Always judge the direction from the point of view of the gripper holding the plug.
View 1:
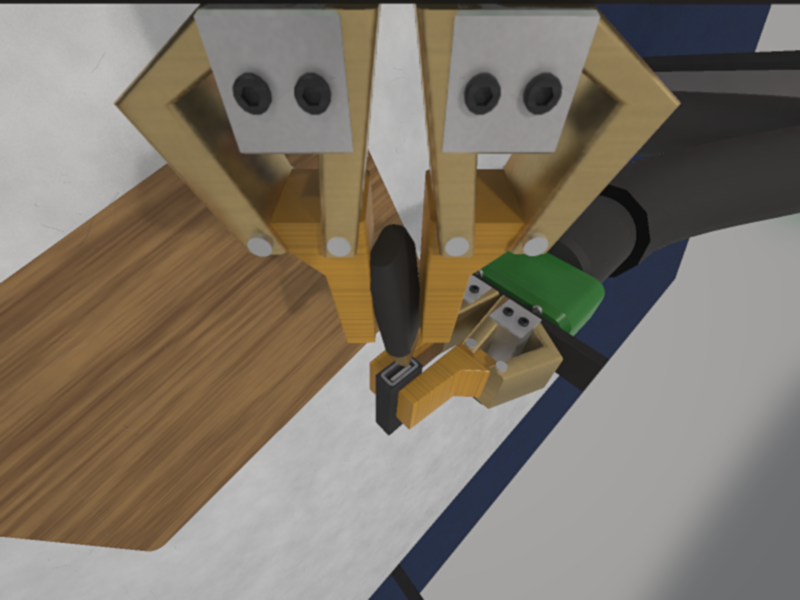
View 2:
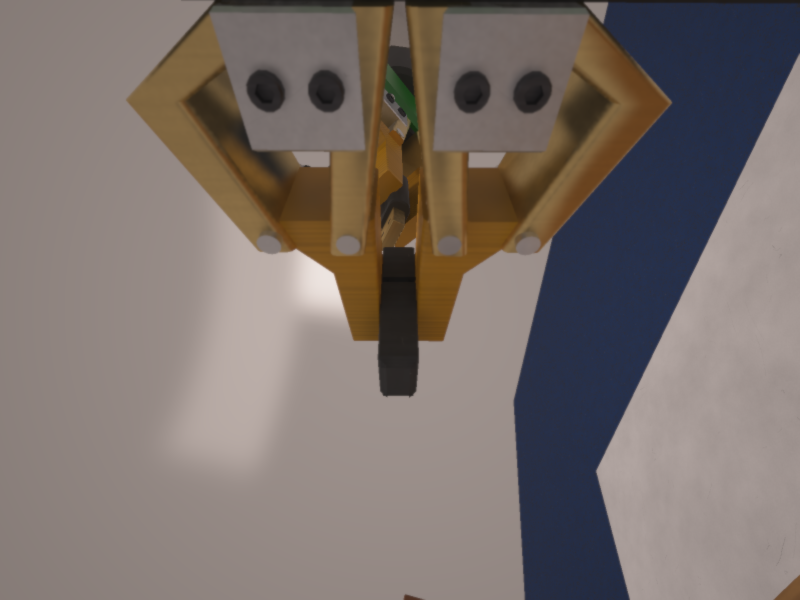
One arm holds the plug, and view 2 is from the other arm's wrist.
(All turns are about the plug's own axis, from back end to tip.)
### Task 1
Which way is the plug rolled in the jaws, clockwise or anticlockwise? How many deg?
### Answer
Clockwise, 21 degrees
